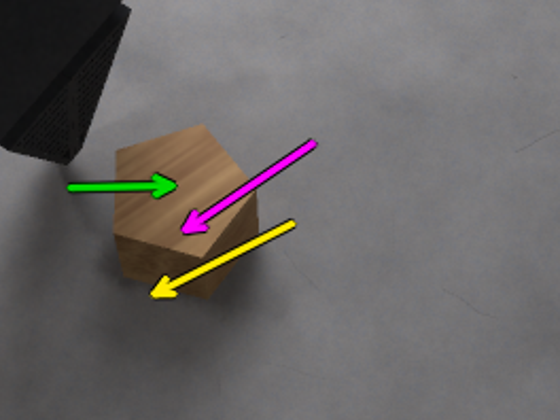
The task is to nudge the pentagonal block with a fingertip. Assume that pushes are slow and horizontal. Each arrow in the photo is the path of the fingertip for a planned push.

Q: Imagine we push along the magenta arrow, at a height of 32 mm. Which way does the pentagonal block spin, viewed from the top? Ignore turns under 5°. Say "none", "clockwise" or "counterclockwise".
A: clockwise
